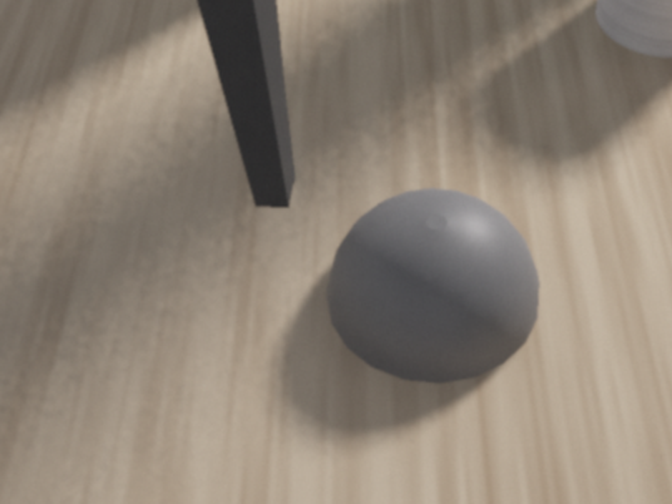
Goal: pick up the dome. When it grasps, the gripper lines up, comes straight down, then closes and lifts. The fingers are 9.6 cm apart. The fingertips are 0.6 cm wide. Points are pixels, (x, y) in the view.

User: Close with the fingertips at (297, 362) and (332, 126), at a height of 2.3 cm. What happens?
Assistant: The fingers miss it, and close on air.
